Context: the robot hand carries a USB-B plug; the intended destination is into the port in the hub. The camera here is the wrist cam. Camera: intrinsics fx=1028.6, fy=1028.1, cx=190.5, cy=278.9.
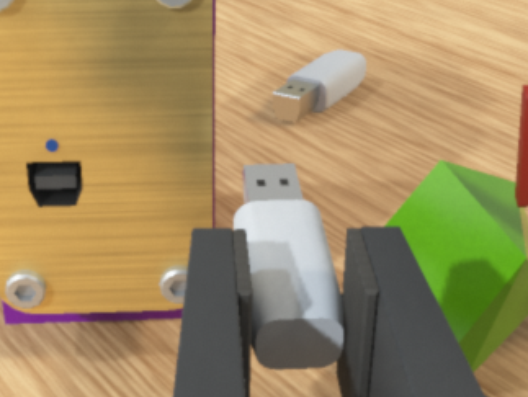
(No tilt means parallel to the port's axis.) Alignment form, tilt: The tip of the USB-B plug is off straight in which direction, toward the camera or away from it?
The tip is off straight by 6.5° toward the camera.
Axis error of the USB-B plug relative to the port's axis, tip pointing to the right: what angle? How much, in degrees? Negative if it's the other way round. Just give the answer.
-0.1
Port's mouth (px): (55, 184)
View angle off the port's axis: 26.0°
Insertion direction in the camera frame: [-0.04, -0.51, 0.86]
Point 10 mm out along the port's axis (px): (50, 213)
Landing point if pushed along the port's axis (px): (266, 179)
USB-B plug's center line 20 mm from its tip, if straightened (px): (282, 244)
